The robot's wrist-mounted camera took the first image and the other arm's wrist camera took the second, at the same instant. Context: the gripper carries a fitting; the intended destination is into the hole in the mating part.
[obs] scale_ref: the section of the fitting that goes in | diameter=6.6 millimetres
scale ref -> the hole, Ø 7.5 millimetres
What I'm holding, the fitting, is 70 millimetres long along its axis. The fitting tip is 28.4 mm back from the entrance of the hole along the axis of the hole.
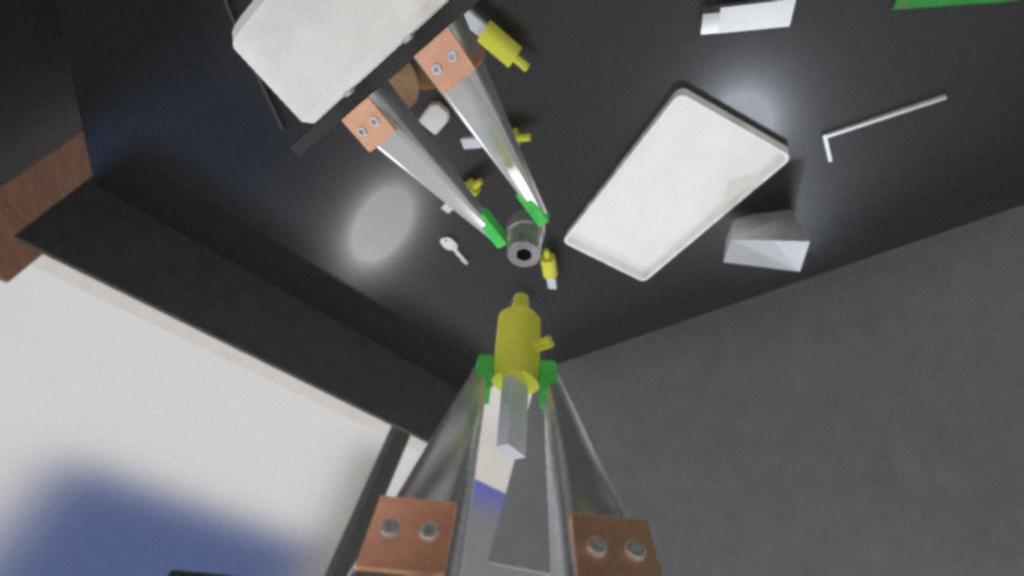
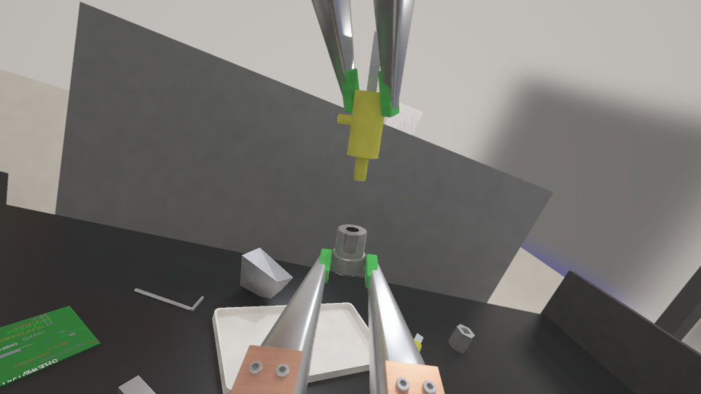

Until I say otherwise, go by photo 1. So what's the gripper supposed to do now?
It's lined up and straight, so push it straight in.
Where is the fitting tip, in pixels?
(521, 297)
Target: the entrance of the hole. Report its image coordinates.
(523, 255)
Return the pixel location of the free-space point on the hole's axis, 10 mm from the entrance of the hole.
(523, 269)
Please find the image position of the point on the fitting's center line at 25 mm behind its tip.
(518, 342)
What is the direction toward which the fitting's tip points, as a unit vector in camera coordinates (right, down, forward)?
[0.06, -0.71, 0.70]
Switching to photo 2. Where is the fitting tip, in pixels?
(359, 179)
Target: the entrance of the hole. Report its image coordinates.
(352, 229)
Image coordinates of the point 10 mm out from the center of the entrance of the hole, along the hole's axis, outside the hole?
(354, 212)
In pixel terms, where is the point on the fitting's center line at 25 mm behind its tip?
(365, 132)
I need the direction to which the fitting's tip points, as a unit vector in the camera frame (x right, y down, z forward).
[-0.13, 0.96, 0.26]
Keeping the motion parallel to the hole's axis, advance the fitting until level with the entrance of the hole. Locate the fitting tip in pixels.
(352, 229)
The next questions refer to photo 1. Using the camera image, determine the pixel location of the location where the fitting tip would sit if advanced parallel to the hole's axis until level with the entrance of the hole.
(523, 255)
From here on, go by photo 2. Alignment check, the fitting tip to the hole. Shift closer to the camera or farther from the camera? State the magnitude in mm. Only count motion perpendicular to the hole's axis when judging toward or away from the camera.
0.0 mm
